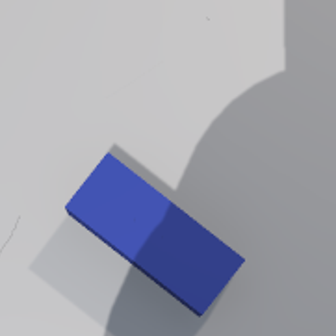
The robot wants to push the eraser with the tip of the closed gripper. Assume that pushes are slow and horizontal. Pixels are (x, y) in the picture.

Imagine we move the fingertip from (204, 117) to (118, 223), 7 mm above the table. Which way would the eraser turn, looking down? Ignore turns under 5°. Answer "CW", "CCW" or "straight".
CCW
